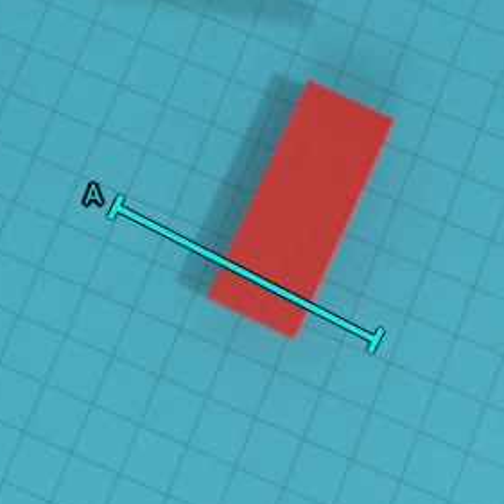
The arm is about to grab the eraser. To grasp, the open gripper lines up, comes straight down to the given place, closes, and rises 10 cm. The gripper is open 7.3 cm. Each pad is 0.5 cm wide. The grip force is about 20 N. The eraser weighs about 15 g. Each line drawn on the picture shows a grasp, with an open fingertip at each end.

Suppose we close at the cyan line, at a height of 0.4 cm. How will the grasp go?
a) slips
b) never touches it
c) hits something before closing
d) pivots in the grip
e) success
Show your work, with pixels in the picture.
Open fingertips: (115, 206) and (375, 340)
Way in: clear.
The fingers overlap it by 0.9 cm from their tips.
Width at the pads: 2.3 cm
Once gripped, the pads press on it head-on.
Weight: about 15 g
Center of mass: (299, 208), 2.1 cm horizontally from the middle of where it's gripped
The pads can hold that.
Answer: e
